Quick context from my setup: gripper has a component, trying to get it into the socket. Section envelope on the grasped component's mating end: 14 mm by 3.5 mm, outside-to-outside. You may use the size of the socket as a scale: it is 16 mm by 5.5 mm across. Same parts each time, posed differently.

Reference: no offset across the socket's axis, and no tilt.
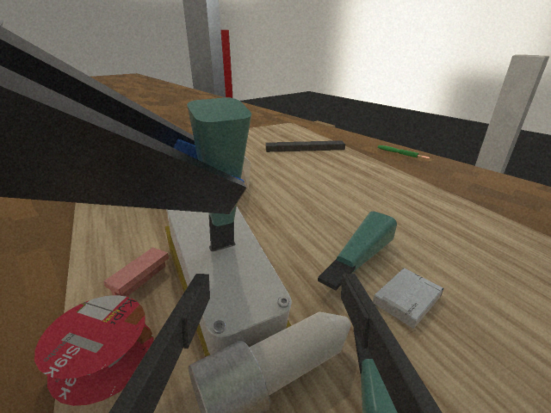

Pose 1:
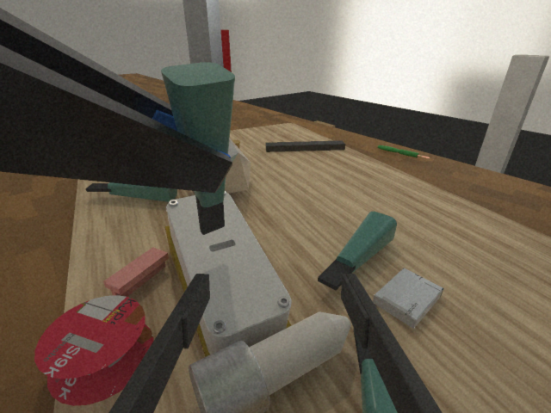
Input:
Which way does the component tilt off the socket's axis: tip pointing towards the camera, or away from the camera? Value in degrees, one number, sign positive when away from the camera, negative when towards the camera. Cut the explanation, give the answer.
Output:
1
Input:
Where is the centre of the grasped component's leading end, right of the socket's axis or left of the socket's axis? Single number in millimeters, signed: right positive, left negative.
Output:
-5
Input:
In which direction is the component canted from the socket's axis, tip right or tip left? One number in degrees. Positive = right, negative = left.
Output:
2
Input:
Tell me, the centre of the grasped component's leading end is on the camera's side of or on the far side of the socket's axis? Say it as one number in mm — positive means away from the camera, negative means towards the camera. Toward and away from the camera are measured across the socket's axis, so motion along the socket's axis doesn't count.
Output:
-1
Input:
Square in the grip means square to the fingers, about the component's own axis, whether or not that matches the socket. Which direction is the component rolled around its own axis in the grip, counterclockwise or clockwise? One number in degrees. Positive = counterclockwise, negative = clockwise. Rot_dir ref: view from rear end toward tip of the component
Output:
9
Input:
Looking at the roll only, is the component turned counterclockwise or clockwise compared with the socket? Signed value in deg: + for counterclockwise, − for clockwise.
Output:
8
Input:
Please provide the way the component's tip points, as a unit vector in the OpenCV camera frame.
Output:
[-0.07, 0.75, 0.65]

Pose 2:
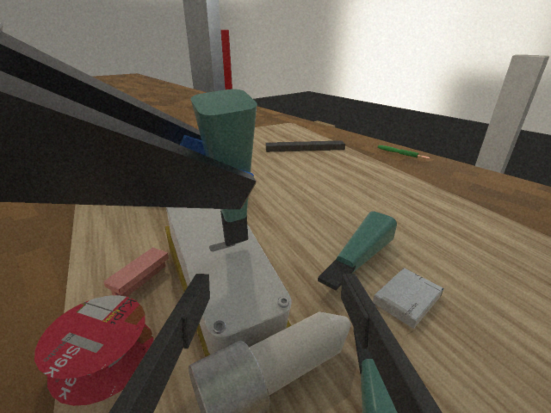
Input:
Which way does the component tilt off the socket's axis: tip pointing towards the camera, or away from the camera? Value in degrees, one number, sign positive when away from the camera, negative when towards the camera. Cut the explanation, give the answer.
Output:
1
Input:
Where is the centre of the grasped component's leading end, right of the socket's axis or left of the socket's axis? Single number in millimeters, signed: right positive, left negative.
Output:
9
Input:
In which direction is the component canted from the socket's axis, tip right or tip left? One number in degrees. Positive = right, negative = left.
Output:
4
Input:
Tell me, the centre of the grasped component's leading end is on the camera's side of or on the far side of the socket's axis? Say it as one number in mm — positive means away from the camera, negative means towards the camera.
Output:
-2
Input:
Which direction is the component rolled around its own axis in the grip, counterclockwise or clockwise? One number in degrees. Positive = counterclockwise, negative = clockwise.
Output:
0
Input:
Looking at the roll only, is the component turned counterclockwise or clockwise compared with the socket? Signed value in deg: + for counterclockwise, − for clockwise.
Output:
-1
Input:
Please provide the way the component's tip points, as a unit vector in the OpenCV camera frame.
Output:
[-0.02, 0.76, 0.65]

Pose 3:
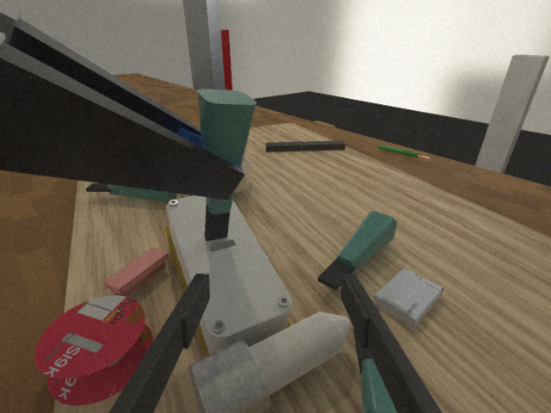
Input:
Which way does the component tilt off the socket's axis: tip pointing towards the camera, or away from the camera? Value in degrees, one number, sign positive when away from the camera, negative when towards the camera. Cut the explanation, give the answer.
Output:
-6
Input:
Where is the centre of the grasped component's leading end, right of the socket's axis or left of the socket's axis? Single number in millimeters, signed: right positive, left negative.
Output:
-4
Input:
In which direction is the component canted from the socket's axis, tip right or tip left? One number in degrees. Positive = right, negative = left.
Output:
-5
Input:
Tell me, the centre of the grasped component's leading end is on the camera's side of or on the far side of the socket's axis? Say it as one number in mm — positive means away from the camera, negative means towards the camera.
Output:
6
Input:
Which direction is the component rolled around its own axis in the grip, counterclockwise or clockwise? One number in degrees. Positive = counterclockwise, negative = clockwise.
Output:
0
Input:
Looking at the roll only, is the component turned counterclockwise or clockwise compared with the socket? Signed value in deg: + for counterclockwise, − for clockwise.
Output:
-1
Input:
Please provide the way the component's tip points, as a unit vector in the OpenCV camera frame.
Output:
[-0.16, 0.83, 0.54]

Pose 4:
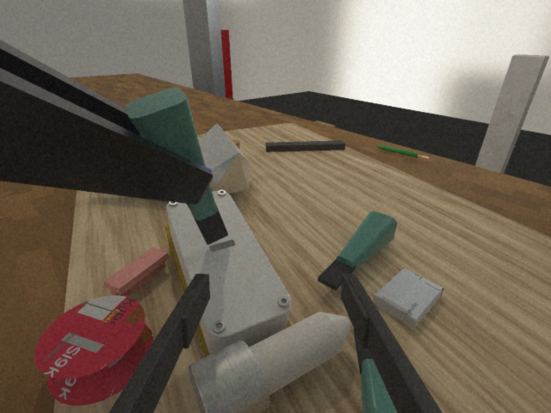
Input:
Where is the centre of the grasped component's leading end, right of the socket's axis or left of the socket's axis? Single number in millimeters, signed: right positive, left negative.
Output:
-3
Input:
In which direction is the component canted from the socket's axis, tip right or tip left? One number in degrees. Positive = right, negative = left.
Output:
16
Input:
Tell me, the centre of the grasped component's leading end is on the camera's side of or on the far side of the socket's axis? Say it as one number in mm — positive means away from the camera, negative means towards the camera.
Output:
1
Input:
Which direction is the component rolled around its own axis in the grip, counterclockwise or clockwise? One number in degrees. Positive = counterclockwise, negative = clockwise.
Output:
-1
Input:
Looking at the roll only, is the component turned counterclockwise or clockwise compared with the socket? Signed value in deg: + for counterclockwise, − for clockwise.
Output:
0
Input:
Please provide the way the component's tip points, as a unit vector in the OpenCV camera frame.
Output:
[0.18, 0.74, 0.65]

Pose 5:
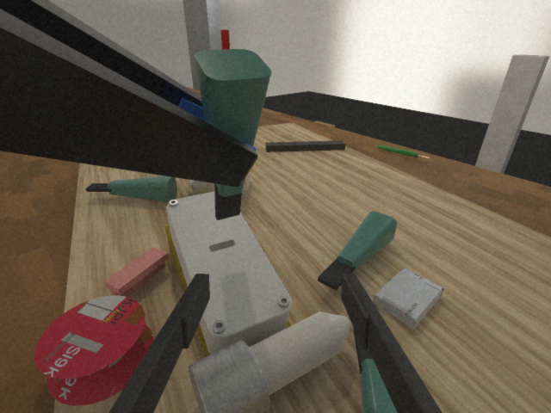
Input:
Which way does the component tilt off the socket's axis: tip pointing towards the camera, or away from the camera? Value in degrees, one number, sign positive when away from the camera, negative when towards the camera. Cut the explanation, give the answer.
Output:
9
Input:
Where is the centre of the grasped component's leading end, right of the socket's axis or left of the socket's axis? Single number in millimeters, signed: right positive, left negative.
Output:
3
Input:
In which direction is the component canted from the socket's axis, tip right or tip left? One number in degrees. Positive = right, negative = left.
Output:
-1
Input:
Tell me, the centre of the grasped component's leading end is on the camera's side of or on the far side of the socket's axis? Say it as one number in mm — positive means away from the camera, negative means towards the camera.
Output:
1
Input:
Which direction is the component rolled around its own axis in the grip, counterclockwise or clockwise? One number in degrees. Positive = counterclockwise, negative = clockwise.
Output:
5
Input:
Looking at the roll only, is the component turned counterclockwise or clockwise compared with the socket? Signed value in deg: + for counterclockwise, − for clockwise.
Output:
0
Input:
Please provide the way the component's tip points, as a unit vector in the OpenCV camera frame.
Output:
[-0.14, 0.66, 0.74]
